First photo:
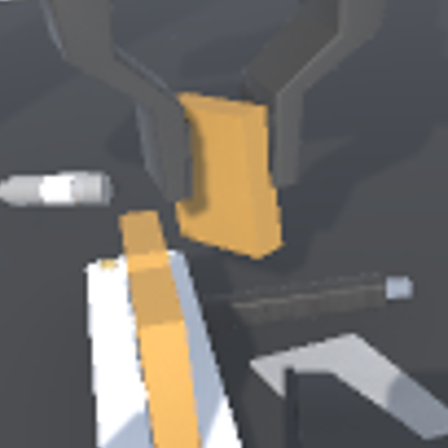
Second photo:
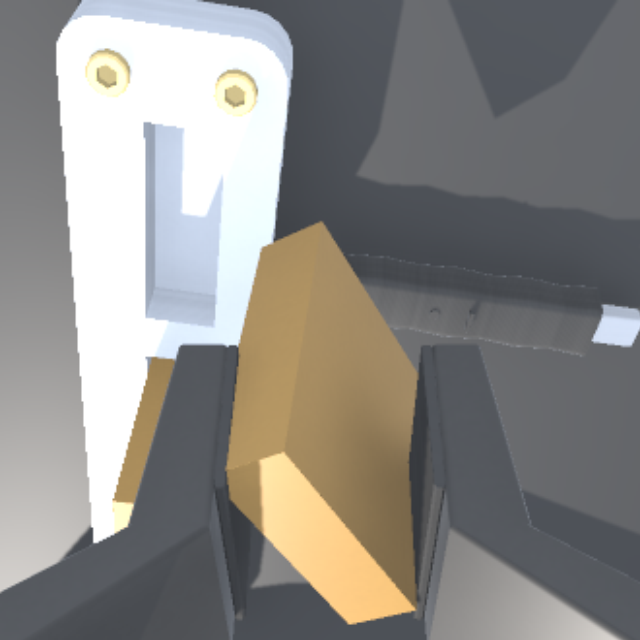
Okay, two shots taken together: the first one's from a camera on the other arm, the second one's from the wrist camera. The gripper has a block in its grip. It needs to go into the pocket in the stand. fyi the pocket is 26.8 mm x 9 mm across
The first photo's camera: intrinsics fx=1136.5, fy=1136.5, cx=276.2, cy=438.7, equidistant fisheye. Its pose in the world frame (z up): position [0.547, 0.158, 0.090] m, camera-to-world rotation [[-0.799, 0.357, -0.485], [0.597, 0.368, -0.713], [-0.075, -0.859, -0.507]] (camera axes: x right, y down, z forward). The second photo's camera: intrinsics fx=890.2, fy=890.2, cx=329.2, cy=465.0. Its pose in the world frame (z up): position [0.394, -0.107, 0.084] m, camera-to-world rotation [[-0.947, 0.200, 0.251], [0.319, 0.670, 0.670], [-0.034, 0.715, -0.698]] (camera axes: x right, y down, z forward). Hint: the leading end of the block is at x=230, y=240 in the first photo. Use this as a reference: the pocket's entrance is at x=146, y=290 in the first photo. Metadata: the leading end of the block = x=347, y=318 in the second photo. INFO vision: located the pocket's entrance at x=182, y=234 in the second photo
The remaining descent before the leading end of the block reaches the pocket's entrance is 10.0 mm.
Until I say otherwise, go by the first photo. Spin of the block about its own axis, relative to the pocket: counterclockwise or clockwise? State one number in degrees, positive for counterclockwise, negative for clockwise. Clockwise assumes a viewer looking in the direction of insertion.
37.0
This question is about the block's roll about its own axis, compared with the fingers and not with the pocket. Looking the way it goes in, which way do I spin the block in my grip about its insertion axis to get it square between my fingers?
Clockwise
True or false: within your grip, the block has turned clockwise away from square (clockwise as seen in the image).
False
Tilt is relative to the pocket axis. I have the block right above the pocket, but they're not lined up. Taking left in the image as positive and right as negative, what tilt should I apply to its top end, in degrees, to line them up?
-2.4°
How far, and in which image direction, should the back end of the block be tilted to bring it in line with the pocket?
2.4° to the right
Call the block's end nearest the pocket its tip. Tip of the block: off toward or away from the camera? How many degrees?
Away, 3.6°
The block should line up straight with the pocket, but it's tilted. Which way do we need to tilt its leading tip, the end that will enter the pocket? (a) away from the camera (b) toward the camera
b
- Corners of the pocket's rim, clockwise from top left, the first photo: x=123, y=272, x=160, y=266, x=170, y=309, x=130, y=315
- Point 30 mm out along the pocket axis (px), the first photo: x=129, y=167
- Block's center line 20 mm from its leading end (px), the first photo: x=219, y=159
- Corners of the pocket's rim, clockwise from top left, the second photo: x=143, y=121, x=225, y=133, x=214, y=327, x=145, y=318
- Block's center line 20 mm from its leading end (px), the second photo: x=332, y=444
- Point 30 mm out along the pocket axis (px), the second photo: x=136, y=398
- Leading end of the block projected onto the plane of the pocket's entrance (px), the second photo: x=348, y=270
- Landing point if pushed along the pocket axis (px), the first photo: x=234, y=280
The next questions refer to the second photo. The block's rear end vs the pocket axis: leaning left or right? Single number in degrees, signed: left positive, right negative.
2.5
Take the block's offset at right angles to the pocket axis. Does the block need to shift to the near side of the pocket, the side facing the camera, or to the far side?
near
